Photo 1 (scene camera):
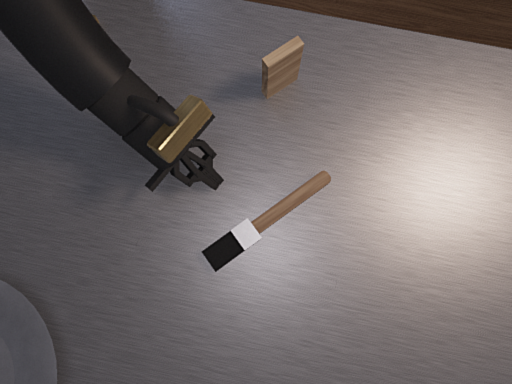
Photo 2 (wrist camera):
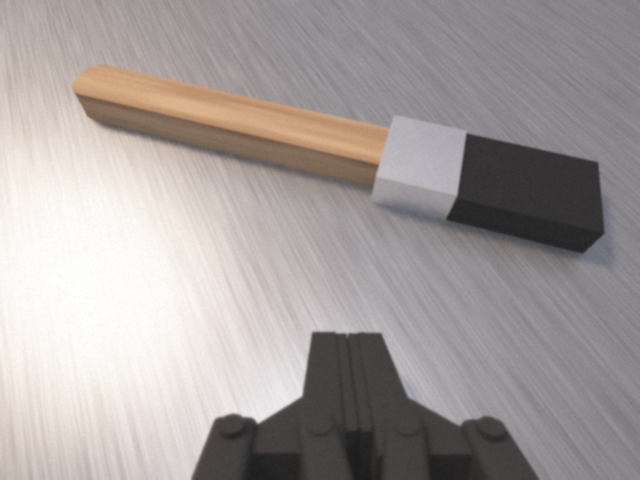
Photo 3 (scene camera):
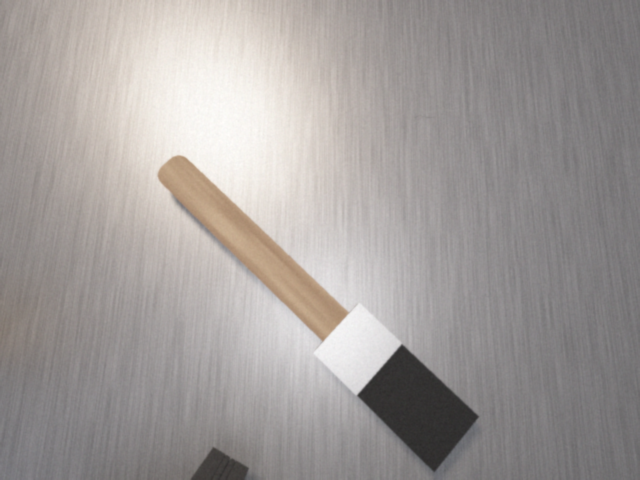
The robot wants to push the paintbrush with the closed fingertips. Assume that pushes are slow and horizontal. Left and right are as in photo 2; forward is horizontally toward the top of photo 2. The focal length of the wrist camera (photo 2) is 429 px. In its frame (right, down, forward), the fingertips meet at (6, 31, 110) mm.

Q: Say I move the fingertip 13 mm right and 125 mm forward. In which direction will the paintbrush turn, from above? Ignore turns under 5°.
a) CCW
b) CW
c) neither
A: a

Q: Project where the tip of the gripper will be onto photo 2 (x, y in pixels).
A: (365, 62)
